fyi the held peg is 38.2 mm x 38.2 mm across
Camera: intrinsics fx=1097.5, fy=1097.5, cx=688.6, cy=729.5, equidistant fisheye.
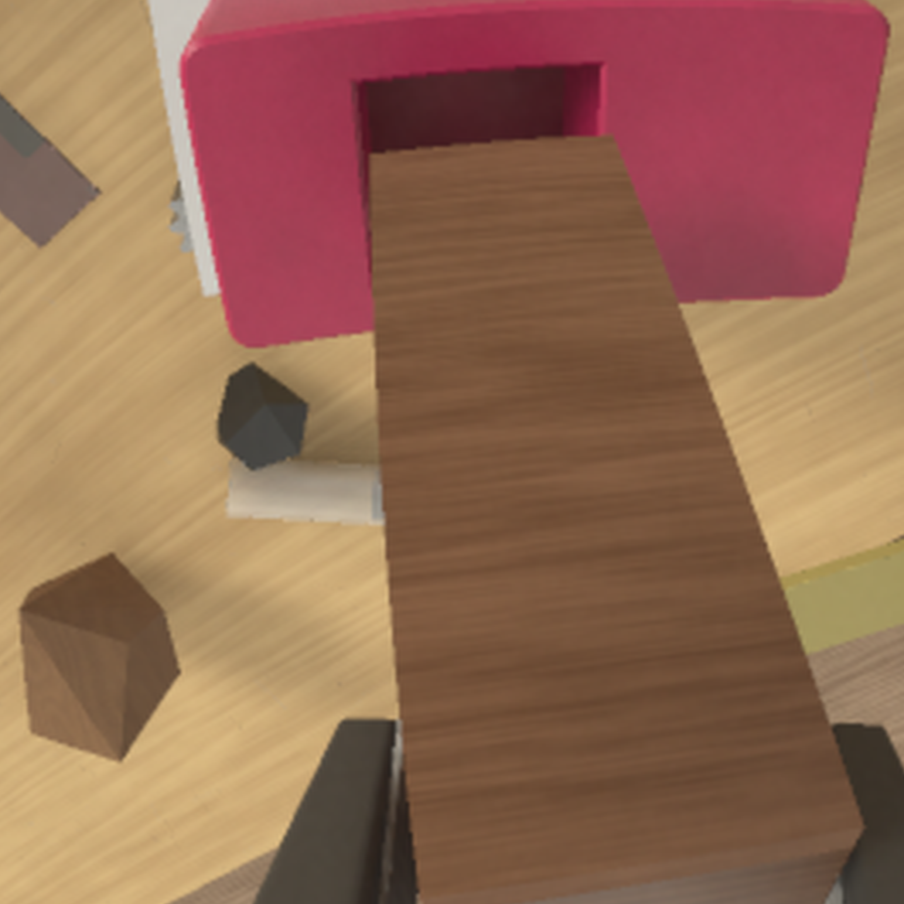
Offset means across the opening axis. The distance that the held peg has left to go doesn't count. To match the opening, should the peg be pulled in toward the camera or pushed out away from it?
Pulled in
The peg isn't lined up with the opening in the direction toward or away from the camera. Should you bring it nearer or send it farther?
Nearer
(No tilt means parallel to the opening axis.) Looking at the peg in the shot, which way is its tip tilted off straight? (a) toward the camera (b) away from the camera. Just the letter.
a
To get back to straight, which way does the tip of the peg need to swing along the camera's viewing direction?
Away from the camera
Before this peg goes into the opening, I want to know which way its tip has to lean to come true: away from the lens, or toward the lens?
Away from the lens
